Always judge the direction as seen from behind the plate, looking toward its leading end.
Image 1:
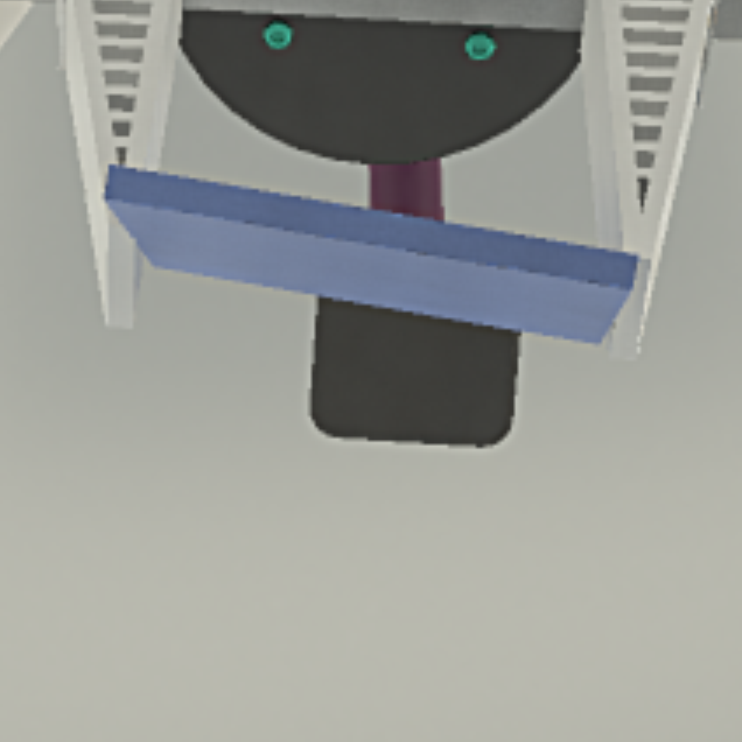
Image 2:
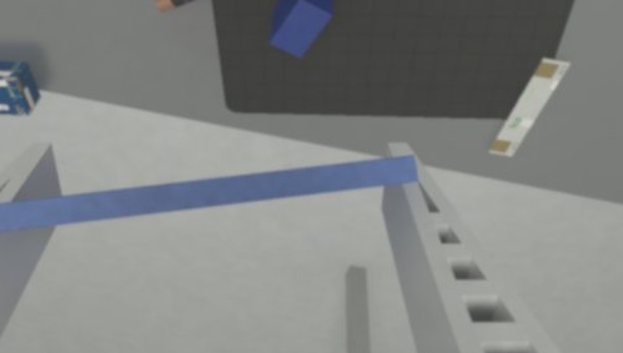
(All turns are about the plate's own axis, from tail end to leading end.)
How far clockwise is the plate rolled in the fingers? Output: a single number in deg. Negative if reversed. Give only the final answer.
-7
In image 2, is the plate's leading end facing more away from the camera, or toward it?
Away
